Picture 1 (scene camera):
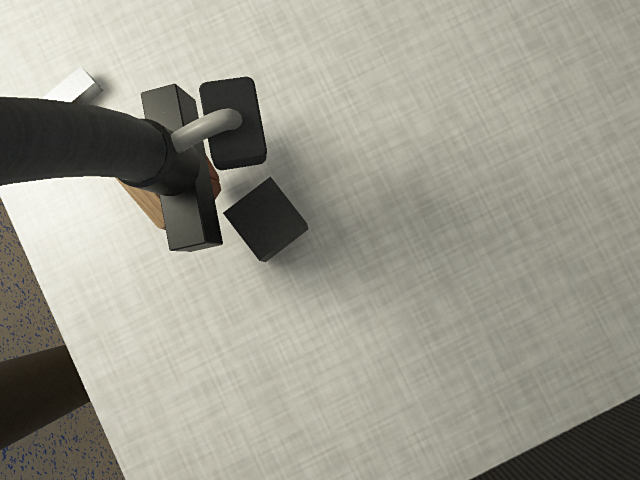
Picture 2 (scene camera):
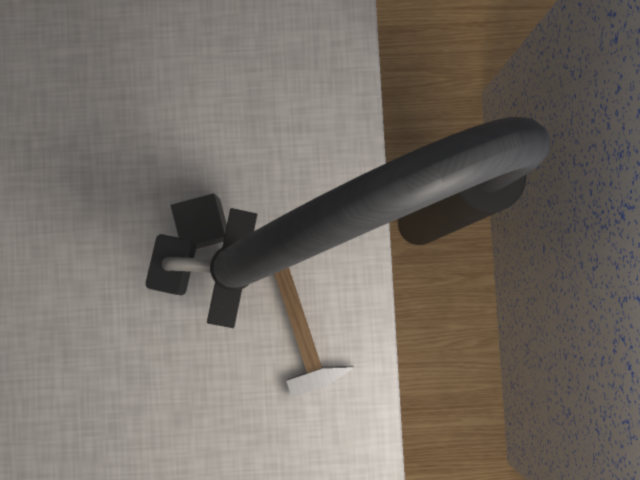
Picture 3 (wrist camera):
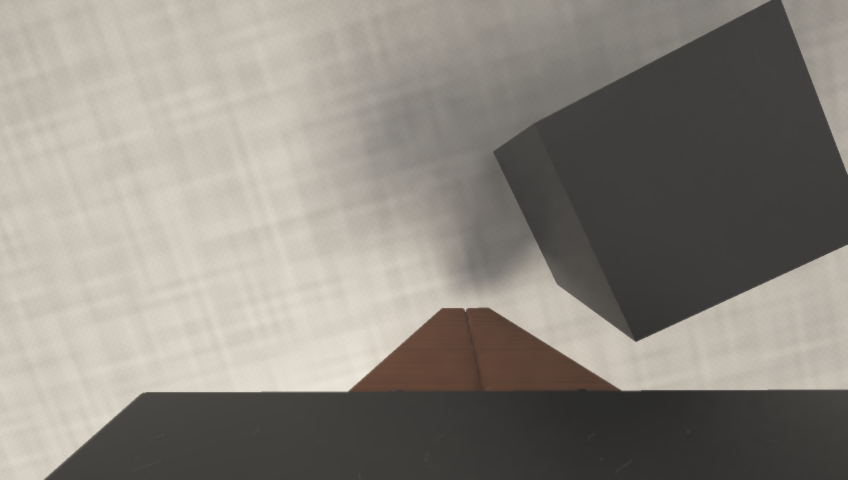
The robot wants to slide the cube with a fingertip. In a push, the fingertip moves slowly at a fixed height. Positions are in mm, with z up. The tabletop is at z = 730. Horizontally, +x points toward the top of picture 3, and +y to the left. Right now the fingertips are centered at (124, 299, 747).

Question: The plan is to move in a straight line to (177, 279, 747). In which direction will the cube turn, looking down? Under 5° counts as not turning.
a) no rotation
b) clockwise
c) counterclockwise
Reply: b

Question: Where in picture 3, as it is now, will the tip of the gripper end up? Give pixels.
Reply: (530, 157)
